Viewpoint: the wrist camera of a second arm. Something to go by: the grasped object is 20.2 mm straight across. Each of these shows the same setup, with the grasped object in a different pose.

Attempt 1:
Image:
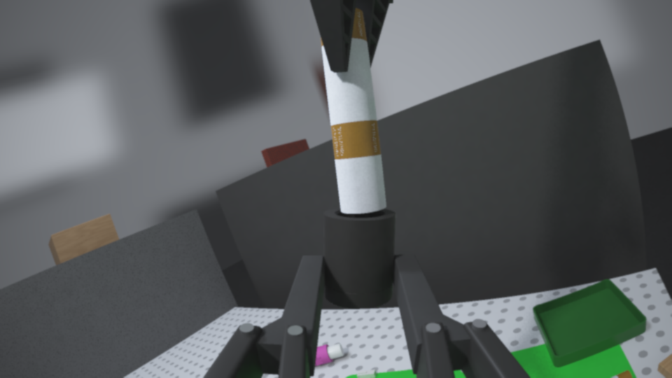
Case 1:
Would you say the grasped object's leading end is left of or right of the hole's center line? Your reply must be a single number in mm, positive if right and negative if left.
1.8

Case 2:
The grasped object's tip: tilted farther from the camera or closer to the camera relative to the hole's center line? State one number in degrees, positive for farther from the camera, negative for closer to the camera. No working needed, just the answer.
1

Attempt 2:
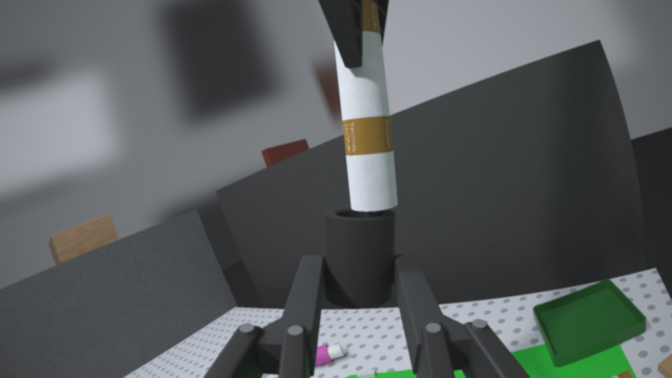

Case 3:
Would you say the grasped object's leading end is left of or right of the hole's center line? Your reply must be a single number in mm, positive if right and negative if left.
6.5

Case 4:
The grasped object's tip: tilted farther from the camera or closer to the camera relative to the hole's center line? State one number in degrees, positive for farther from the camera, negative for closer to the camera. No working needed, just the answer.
2
